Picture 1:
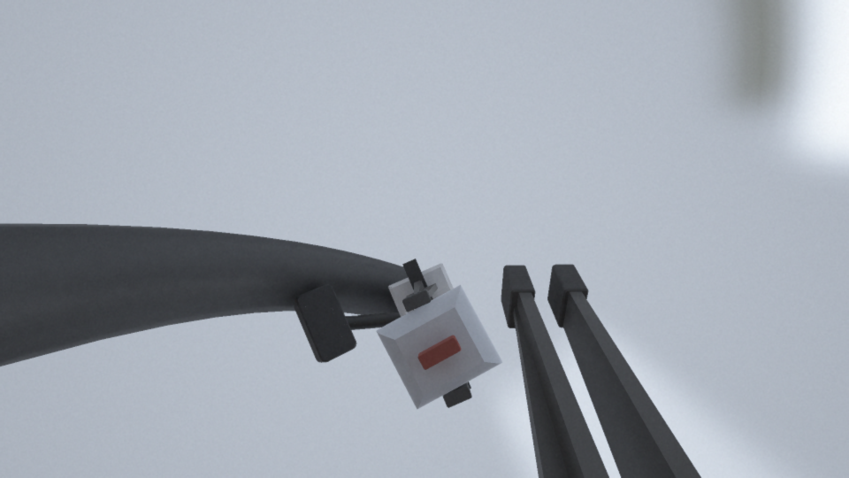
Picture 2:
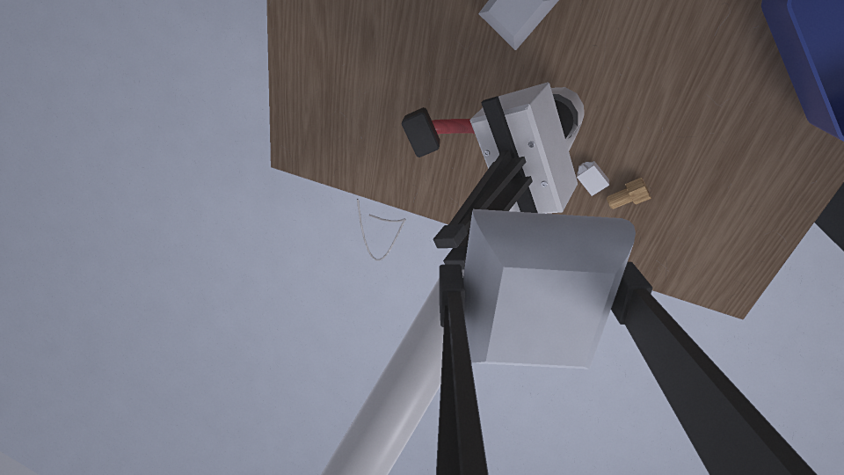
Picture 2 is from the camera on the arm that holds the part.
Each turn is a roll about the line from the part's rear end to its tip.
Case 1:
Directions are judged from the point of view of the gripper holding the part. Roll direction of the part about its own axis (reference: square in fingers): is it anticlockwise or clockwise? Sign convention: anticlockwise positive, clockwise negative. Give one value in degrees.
-5.0
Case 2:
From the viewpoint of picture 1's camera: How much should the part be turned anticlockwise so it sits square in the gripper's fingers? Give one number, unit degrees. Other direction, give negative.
-5.0
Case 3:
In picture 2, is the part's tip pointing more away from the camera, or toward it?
Away
